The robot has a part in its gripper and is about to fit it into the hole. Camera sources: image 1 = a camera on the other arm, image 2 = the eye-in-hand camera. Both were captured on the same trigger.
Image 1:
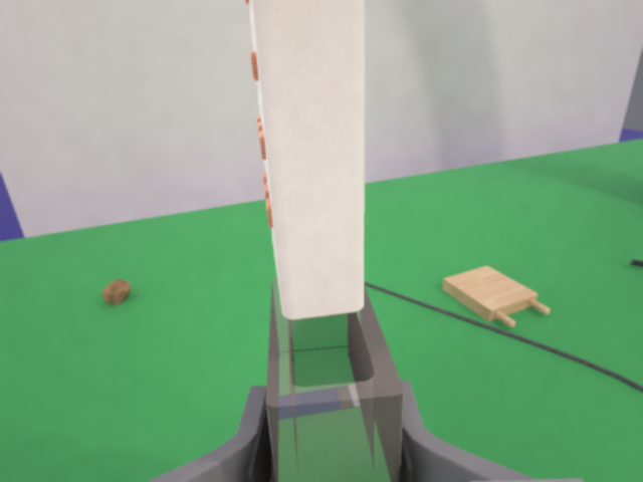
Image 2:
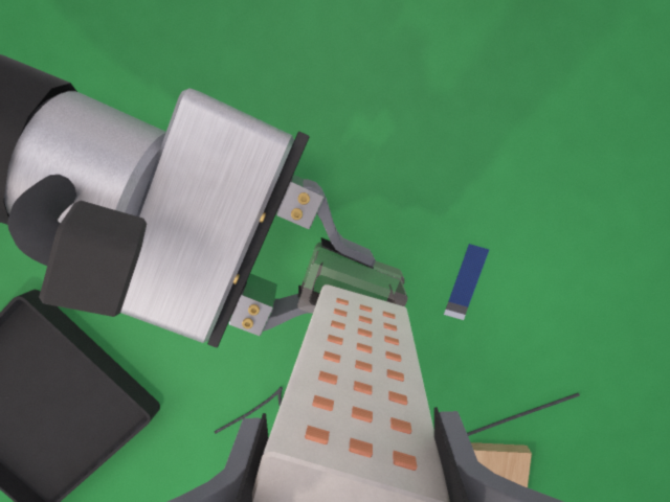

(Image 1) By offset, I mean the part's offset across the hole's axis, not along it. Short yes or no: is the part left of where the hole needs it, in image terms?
Yes
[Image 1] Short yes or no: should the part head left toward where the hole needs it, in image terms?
No
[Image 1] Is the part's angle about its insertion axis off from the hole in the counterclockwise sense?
Yes.
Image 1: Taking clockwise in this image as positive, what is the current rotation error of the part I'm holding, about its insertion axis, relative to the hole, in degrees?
-4°
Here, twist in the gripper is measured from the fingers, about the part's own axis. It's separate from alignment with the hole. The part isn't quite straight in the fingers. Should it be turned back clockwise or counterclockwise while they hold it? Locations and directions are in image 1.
It should be turned back counterclockwise, 19 degrees.
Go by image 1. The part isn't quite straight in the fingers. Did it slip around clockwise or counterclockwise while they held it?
It slipped around clockwise, 19 degrees.
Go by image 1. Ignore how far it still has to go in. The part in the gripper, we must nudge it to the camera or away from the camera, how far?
To the camera, 3.3 mm.
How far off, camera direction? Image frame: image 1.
3.3 mm too far from the camera.
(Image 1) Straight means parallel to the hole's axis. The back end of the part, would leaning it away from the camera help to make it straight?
Yes
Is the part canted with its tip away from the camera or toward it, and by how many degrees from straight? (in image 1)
Tip away from the camera, 2°
